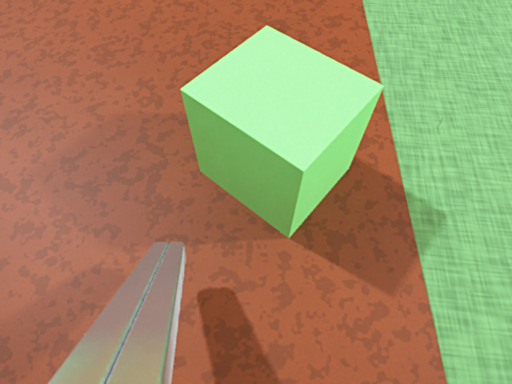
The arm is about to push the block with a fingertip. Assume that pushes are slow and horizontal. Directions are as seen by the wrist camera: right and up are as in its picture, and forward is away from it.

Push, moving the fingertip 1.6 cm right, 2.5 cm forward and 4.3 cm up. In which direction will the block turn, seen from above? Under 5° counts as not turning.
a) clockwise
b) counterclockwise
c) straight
a

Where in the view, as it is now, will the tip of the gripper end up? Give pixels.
(226, 128)

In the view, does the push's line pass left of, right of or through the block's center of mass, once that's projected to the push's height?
Left of it

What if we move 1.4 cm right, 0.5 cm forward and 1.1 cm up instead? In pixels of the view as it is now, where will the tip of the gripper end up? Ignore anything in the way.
(216, 213)

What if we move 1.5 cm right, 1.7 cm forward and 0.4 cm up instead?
(222, 229)

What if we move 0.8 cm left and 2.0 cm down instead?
(146, 313)
